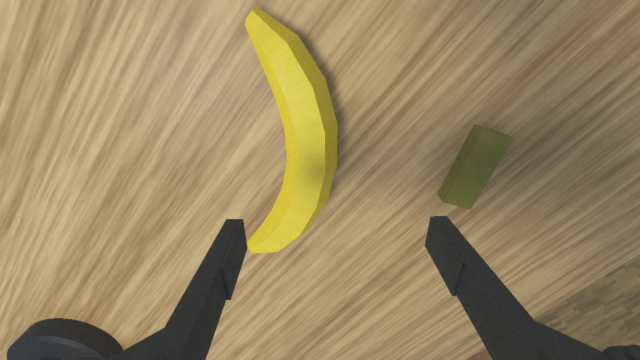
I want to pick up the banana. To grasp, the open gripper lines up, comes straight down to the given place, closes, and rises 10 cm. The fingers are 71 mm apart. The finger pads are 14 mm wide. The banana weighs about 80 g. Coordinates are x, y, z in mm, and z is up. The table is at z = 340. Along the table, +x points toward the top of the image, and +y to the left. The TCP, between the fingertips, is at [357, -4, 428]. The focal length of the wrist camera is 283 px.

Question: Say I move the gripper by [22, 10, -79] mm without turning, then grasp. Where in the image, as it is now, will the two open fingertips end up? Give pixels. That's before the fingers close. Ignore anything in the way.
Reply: [253, 125] and [369, 124]

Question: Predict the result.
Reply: It's held firmly, and lifts cleanly.

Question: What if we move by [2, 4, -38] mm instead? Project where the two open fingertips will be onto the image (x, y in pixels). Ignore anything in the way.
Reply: [254, 185] and [394, 184]

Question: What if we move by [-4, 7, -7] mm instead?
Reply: [234, 232] and [403, 229]

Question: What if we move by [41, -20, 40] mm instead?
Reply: [277, 189] and [625, 184]

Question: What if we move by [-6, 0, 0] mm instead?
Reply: [247, 245] and [424, 242]
